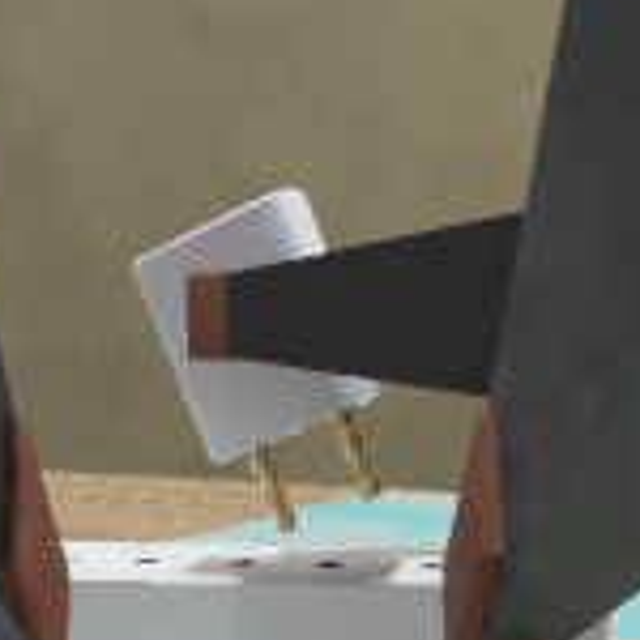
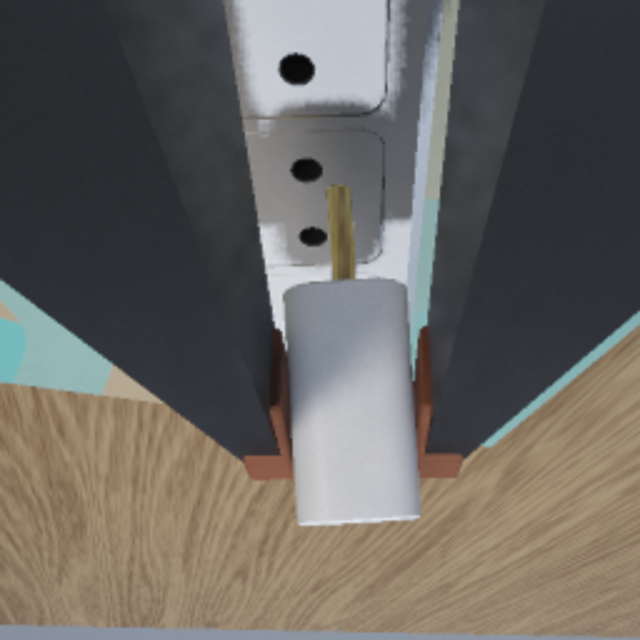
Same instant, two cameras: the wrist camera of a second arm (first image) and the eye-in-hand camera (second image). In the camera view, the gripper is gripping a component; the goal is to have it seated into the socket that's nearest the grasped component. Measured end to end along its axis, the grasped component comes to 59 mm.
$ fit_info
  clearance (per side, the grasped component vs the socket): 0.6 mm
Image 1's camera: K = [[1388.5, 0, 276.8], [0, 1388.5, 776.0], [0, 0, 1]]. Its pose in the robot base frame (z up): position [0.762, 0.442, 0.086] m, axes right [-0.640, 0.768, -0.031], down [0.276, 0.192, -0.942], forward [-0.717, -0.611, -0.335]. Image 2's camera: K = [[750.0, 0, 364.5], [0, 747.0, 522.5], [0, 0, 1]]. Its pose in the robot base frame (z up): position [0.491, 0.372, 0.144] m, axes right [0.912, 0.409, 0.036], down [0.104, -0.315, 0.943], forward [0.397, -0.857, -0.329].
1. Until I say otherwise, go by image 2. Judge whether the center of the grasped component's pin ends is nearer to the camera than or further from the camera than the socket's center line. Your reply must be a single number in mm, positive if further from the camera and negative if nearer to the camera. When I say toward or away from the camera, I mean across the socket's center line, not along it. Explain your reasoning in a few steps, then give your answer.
Image 2: tip at (339, 208), socket at (310, 205)
Image 1: tip at (331, 515), socket at (286, 563)
Let g be the gap along the axis, d the offset away from image 2's camera, and s the offset to the right in image 2
s ≈ 5.8 mm
In image 2 it looks 0.4 mm out along the axis: 0.74 g + 0.67 d - 0.02 s = 0.4
In image 1 it looks 9.4 mm across the axis (right is positive): -0.95 d - 0.3 s = 9.4
Solving: g = 11.3 mm, d = -11.7 mm
Answer: -11.7
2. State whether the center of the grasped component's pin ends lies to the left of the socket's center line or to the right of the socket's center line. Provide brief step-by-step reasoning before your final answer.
Tip at (339, 208), socket at (310, 205)
Gap along the axis ≈ 11.3 mm
Pushed straight in, it lands at (338, 161)
Its miss has a component of 29.0 px to the right
Scale that way ≈ 4.96 px/mm
Offset = 29.0 / 4.96 = 5.8 mm
Answer: Right
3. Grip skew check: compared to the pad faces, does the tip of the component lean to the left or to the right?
Left
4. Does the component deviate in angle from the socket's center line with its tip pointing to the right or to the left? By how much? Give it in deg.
Left, 2°
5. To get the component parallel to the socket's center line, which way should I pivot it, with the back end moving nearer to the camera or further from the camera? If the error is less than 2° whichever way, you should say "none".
Nearer
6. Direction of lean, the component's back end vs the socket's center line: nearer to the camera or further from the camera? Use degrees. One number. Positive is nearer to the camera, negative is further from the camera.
-21
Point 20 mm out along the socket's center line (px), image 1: (283, 468)
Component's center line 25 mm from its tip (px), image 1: (284, 398)
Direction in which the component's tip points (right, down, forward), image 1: [0.38, 0.89, 0.24]
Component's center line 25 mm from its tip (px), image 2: (347, 340)
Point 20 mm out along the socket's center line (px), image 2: (311, 285)
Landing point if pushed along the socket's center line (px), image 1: (332, 570)
